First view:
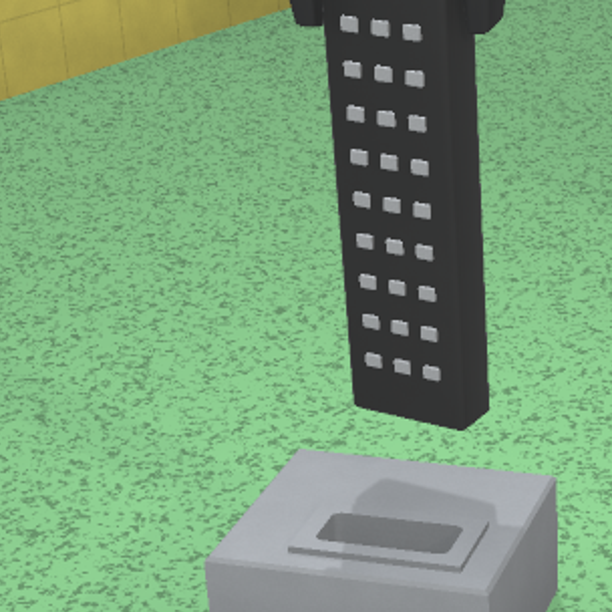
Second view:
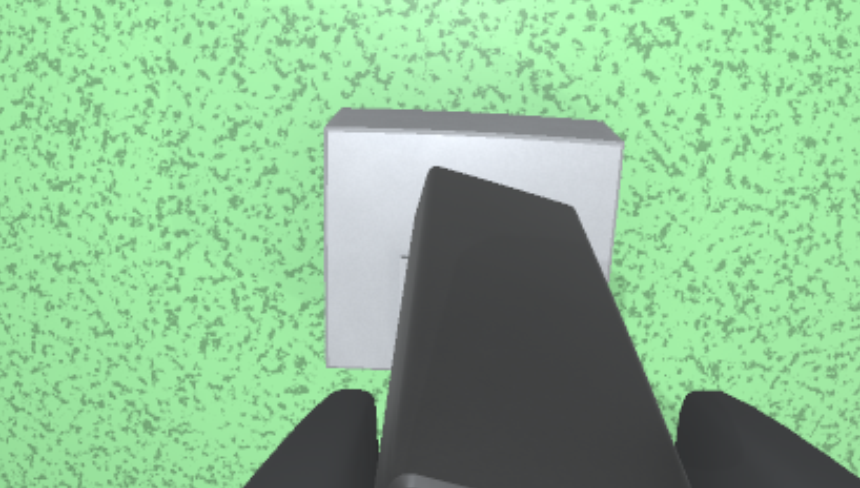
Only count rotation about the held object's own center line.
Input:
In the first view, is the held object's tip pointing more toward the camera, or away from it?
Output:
away
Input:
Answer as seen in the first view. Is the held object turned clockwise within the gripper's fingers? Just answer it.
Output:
yes
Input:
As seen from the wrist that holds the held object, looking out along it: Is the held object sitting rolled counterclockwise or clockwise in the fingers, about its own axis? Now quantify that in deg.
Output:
clockwise, 17 degrees
